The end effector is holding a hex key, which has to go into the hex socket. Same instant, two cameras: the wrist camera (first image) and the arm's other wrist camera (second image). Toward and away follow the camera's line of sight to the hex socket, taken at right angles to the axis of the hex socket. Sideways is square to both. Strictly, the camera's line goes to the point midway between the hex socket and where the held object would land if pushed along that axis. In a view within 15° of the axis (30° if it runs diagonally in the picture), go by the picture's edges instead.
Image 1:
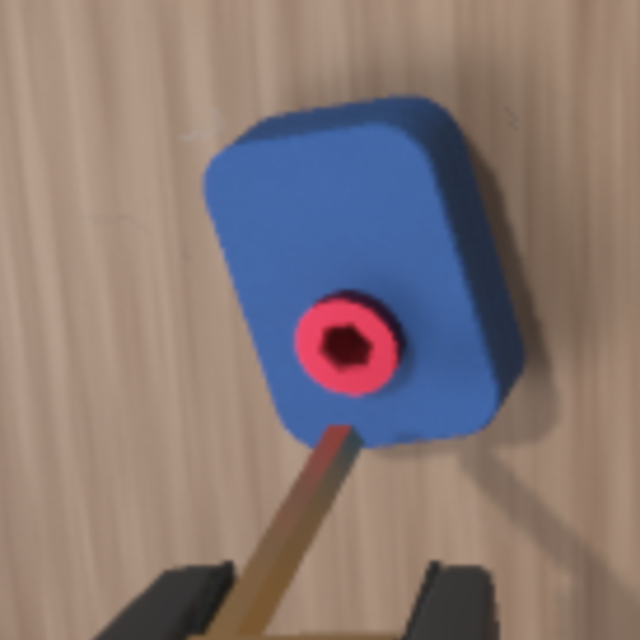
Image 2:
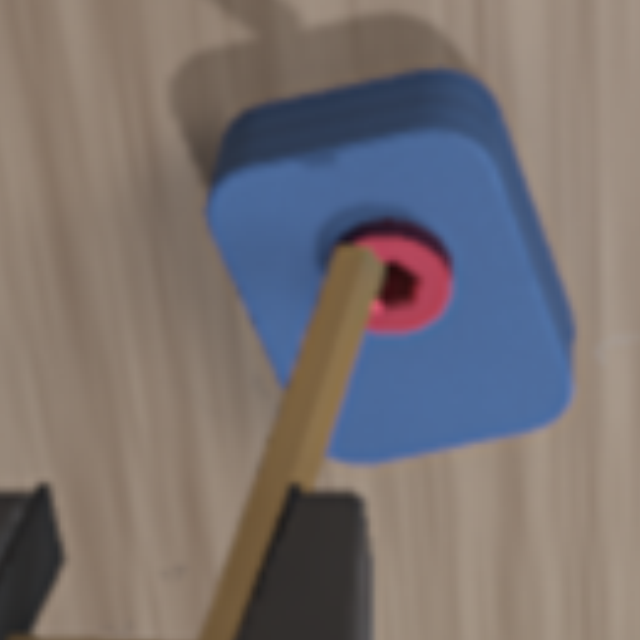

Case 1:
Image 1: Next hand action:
Swing the hex key's tail end 4 degrees left and 8 degrees to the far side, pivoting on its tip. Turn it 11 degrees counterclockwise, as seen from its tail end. Move the hex key 5 mm left and 5 mm to the near side. Then push it straight in.
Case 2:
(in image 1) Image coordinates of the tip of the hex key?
[342, 441]
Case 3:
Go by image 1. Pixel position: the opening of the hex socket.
[345, 348]
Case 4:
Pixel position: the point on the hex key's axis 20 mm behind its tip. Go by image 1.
[284, 544]
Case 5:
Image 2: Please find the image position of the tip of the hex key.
[357, 262]
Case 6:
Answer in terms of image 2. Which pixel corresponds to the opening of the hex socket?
[388, 286]
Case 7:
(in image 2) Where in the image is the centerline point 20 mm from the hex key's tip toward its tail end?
[292, 457]
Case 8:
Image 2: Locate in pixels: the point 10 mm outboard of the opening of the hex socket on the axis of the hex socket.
[377, 369]
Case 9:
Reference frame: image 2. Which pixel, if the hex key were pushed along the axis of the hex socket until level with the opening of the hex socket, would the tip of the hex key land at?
[364, 217]
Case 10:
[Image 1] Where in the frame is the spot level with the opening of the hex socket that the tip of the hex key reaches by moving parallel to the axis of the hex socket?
[363, 413]
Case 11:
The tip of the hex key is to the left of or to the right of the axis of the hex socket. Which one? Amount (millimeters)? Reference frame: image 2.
3 mm left
